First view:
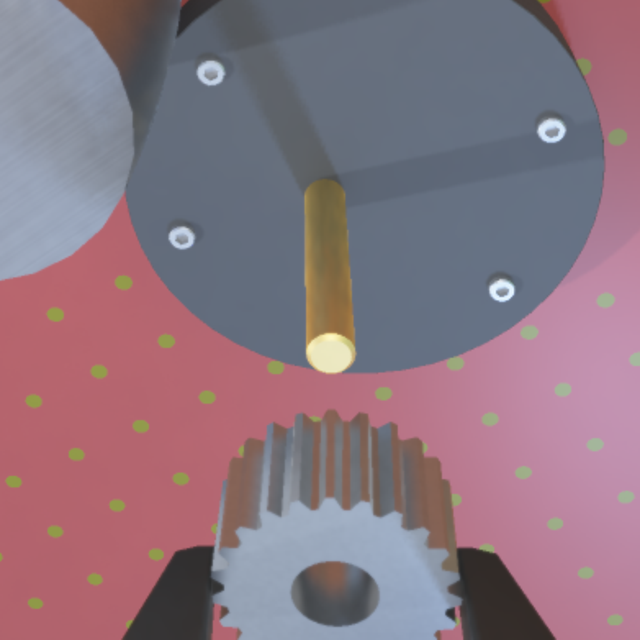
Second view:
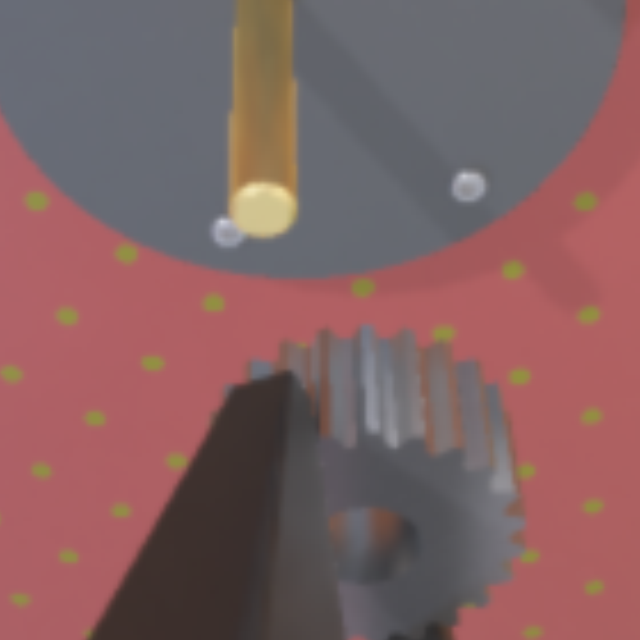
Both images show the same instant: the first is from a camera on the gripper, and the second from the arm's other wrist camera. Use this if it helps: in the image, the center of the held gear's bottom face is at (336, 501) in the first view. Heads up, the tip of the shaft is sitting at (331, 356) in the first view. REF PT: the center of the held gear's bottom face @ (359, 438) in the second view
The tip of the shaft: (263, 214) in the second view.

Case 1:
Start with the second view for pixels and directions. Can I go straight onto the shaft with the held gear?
No. Swing the held gear's back end 2° away from the camera, pivoting on its leading end. Move the held gear 0.77 cm left and 0.35 cm away from the camera. Then guide it straight on.
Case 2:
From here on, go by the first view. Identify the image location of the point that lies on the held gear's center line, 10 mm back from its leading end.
(335, 578)
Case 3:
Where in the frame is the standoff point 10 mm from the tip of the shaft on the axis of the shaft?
(333, 408)
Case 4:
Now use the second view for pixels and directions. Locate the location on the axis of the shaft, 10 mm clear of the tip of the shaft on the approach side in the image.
(263, 281)
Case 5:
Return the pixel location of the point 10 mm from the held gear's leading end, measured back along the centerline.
(363, 529)
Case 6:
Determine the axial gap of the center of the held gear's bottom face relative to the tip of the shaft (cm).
3.37 cm
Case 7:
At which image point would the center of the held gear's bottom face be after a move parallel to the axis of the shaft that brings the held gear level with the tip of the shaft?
(343, 182)
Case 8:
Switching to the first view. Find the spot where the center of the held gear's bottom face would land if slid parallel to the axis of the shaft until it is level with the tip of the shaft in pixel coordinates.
(328, 303)
